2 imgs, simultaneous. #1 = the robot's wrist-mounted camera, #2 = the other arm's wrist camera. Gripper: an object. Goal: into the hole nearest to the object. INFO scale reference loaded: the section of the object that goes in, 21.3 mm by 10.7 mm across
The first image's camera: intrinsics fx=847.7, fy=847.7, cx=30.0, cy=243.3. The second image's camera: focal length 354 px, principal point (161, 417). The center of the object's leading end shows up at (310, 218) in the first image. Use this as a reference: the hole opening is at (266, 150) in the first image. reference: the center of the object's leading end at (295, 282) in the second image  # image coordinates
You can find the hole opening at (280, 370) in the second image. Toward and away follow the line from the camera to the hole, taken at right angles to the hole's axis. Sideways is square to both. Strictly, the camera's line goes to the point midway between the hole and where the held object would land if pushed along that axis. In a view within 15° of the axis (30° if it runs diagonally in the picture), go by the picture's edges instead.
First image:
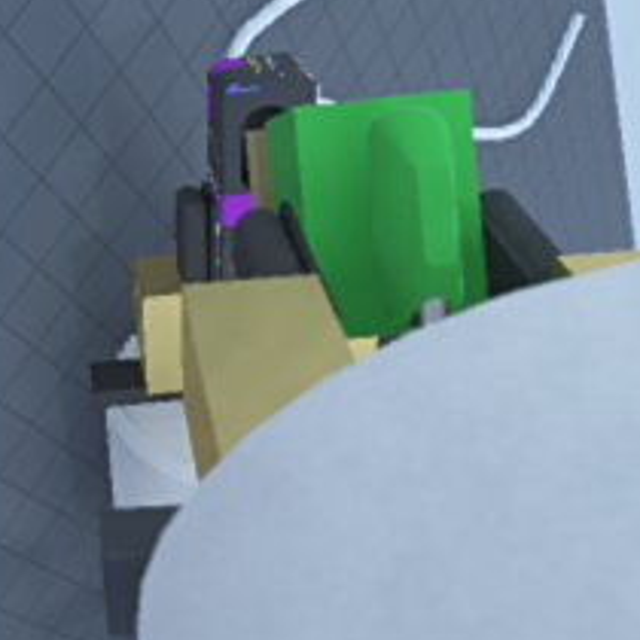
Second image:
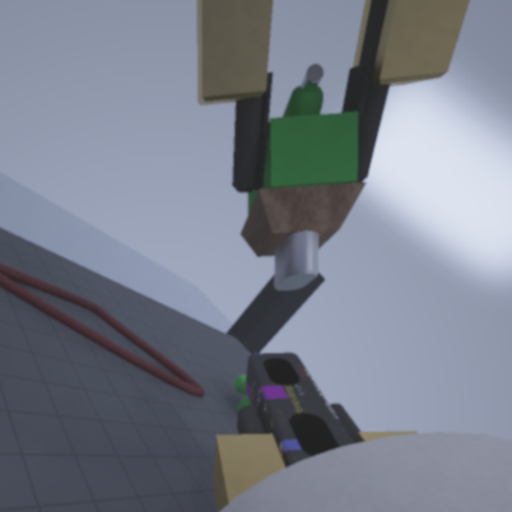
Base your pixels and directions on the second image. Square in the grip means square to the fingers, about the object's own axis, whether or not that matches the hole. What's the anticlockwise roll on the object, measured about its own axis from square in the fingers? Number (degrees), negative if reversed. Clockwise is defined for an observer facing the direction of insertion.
1

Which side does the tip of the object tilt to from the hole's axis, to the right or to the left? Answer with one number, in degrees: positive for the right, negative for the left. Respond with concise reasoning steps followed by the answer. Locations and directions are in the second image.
Tip at (295, 282)
50 mm back along its center line: (294, 128)
If it were straight, that would be at (331, 86)
The difference has a component of 32.8 px to the left
At about 3.58 px/mm, that's 32.8 / 3.58 = 9.2 mm
Its back end leans asin(9.2 / 50) = 11° that way, so its tip points to the right
So: 11

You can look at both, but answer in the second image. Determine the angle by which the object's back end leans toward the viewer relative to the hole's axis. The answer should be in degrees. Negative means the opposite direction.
-30

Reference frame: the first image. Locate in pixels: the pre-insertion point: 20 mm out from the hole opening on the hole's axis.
(290, 193)

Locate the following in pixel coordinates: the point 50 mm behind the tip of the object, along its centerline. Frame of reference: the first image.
(413, 216)

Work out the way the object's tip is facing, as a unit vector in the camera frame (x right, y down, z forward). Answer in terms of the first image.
[0.05, -0.02, 1.00]

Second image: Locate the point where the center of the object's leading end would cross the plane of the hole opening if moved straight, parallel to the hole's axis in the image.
(279, 368)

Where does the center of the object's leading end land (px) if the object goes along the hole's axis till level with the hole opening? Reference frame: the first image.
(266, 142)

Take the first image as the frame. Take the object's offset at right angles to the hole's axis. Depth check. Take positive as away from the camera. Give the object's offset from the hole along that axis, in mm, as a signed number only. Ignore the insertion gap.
-1.9

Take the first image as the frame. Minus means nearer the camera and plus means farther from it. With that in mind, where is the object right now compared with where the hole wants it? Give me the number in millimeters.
-1.9 mm
